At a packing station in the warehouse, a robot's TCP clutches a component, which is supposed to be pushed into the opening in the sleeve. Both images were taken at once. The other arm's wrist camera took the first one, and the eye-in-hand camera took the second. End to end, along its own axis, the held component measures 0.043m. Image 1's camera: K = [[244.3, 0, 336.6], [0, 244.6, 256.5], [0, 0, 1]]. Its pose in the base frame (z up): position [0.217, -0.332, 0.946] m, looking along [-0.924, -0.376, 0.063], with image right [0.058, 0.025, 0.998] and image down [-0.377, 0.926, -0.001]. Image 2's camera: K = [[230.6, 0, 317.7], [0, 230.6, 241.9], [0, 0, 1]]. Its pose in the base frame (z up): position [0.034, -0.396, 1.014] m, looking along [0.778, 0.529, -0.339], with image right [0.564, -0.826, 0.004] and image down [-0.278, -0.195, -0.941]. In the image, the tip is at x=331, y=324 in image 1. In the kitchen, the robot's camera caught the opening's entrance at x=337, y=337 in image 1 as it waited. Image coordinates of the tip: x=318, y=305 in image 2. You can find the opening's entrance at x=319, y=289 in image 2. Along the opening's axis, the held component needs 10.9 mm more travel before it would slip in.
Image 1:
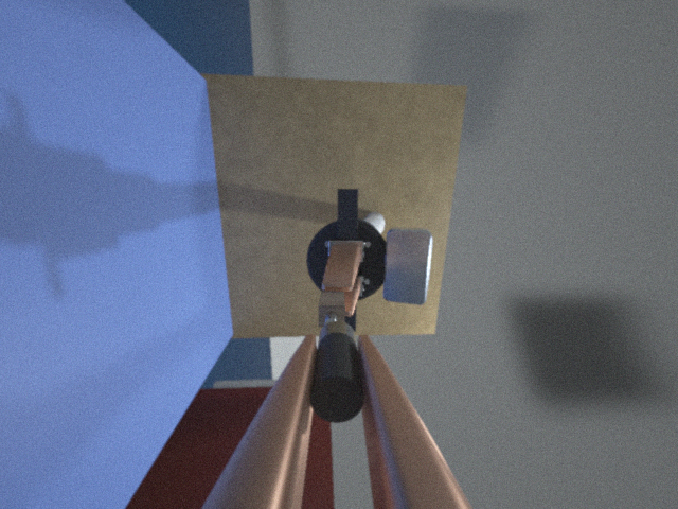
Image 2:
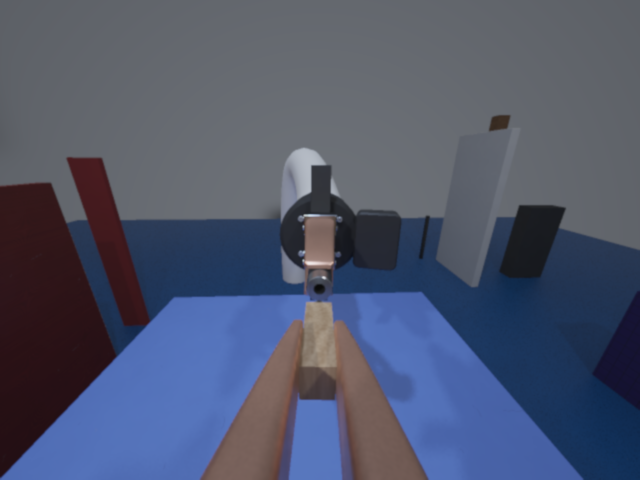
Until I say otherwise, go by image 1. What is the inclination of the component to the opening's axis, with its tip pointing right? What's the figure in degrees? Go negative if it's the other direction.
0

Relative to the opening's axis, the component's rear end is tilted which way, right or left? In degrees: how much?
0 degrees
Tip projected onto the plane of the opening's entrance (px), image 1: x=330, y=337
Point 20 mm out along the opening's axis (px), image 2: x=319, y=311
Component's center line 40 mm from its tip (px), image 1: x=333, y=292
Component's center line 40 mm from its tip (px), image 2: x=317, y=376

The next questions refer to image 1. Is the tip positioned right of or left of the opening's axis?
Left

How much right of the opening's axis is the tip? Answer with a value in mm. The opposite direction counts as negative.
-2.5
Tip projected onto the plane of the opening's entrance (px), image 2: x=319, y=293
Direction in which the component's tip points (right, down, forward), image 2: [0.01, -0.27, 0.96]
